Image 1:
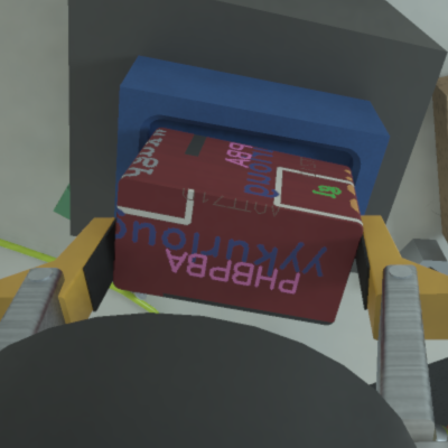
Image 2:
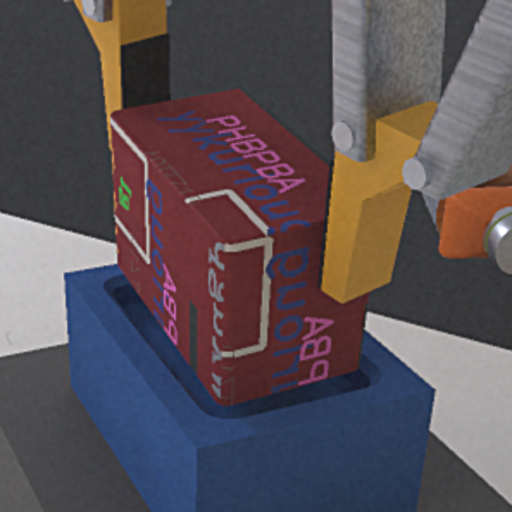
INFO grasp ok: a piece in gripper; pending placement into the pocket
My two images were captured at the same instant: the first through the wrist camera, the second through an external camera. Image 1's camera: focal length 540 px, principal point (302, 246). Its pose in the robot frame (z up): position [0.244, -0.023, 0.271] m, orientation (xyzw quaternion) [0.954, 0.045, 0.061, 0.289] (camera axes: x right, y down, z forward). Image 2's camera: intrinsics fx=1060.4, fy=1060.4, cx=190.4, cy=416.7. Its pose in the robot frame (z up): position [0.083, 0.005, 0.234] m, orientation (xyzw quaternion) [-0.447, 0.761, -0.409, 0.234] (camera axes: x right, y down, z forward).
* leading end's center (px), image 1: (247, 195)
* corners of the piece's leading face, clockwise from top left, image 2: (114, 262), (239, 234), (363, 369), (220, 409)
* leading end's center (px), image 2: (230, 312)
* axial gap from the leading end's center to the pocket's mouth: 3.5 mm
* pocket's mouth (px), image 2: (232, 326)
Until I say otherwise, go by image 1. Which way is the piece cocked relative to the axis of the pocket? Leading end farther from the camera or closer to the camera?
farther
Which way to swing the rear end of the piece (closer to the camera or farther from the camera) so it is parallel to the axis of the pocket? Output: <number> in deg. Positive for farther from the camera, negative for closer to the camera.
4
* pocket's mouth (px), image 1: (246, 191)
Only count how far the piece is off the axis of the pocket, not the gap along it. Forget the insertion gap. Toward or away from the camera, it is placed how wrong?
Too much toward the camera
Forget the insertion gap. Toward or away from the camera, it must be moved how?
Away from the camera
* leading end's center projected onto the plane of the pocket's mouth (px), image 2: (230, 326)
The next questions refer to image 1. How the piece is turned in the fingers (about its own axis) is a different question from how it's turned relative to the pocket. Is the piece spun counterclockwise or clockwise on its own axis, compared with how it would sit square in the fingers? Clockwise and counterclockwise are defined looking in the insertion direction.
clockwise
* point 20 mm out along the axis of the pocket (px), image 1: (247, 226)
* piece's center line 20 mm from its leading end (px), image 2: (233, 228)
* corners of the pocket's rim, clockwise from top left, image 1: (147, 119), (357, 156), (328, 252), (139, 226)
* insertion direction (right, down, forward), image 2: [-0.01, 0.83, 0.56]
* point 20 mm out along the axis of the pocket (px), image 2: (236, 238)
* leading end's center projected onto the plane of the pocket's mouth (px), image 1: (246, 190)
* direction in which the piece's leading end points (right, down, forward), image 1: [-0.01, -0.50, 0.86]
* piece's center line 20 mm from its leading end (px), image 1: (240, 227)
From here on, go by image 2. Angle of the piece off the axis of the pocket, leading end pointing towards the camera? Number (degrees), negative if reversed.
-6
